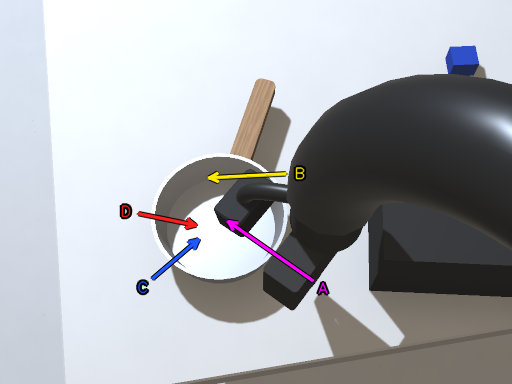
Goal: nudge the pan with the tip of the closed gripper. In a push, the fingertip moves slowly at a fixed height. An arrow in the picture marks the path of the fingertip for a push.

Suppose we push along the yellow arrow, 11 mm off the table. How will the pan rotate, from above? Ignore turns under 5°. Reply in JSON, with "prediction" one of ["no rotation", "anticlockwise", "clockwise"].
{"prediction": "anticlockwise"}
